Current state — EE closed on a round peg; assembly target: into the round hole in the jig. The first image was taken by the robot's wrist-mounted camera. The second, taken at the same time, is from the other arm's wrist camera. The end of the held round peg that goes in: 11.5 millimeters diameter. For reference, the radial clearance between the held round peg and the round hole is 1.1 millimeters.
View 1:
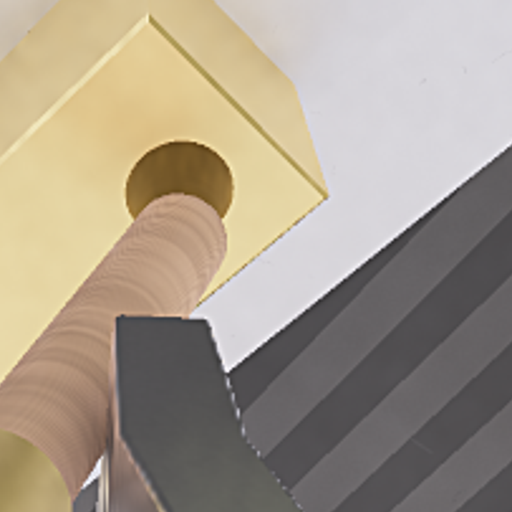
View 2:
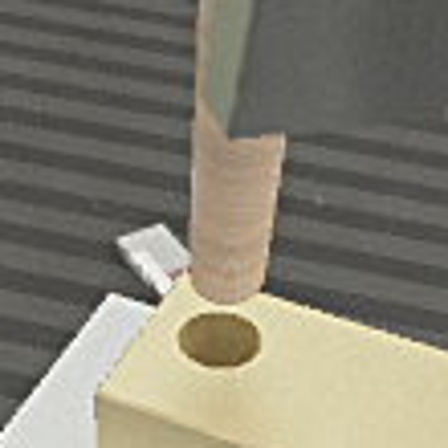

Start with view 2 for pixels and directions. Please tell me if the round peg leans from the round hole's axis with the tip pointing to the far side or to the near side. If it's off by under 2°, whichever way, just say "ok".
Far side
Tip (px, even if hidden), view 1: (182, 237)
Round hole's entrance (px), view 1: (179, 191)
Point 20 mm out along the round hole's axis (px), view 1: (188, 264)
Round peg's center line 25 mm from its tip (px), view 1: (128, 311)
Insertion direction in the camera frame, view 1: [0.06, -0.57, 0.82]
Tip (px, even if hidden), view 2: (225, 277)
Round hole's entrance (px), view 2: (219, 339)
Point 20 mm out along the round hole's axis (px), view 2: (227, 237)
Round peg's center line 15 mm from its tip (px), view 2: (231, 217)
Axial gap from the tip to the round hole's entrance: 13 mm
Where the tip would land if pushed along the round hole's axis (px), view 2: (220, 340)
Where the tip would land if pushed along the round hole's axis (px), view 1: (176, 192)
